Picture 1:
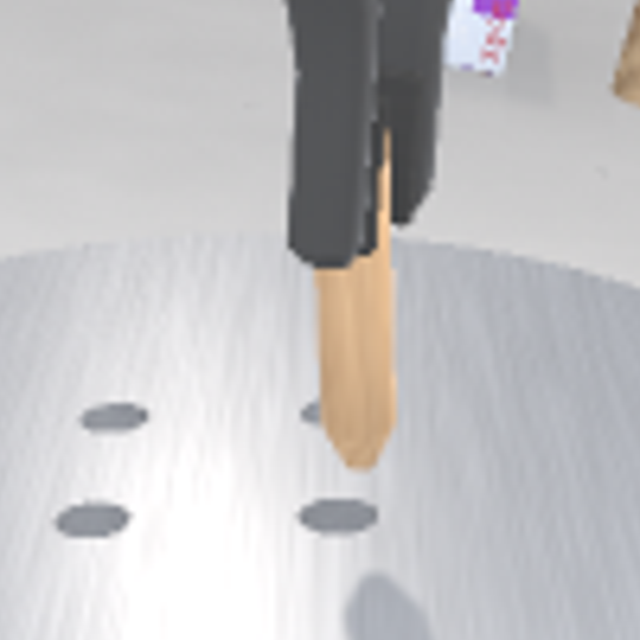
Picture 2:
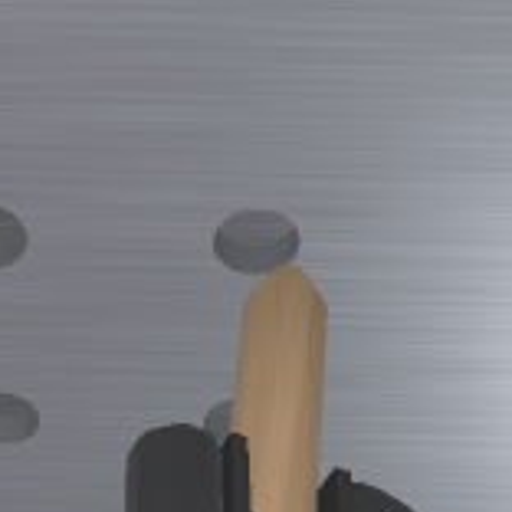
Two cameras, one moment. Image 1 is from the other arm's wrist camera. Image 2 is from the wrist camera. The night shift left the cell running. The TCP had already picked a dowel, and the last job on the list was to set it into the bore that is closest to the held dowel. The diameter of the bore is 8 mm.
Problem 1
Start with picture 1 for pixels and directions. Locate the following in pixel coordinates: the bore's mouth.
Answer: [338, 516]
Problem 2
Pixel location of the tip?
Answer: [360, 464]
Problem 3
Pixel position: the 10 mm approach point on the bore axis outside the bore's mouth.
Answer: [335, 426]
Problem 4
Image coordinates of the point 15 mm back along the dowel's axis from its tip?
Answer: [354, 318]
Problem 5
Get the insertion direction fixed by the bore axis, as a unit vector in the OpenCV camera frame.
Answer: [0.09, 0.90, 0.43]
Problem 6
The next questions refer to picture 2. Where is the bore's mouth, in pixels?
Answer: [256, 242]
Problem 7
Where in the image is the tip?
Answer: [288, 276]
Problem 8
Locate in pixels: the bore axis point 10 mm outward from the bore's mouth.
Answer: [259, 318]
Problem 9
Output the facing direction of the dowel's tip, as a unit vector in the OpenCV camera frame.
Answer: [0.12, -0.75, 0.65]
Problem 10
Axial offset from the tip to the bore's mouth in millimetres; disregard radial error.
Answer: 7.0 mm
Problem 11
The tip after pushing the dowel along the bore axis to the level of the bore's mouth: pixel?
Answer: [285, 224]
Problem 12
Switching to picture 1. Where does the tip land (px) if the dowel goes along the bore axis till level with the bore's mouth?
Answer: [361, 527]
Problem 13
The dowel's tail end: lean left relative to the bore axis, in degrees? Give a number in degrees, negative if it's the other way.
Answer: 1
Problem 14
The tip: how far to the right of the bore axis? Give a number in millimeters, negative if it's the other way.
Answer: 2.3
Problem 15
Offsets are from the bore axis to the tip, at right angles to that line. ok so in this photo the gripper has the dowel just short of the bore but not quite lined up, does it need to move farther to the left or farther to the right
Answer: farther to the left
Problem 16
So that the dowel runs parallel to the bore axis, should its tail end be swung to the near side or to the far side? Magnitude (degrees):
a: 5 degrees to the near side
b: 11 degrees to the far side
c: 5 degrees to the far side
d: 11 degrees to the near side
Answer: a
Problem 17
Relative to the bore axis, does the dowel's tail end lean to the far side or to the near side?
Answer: far side
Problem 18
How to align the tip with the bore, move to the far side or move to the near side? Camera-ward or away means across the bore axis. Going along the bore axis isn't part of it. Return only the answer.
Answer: far side
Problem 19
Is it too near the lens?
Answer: Yes
